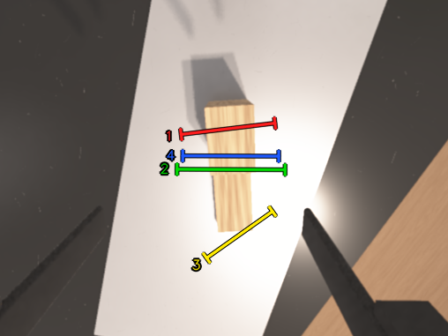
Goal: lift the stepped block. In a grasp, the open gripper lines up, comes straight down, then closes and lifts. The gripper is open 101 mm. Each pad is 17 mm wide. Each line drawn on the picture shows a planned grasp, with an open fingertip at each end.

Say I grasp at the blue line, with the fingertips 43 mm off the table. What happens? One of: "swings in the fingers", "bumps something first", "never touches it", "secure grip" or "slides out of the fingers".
secure grip
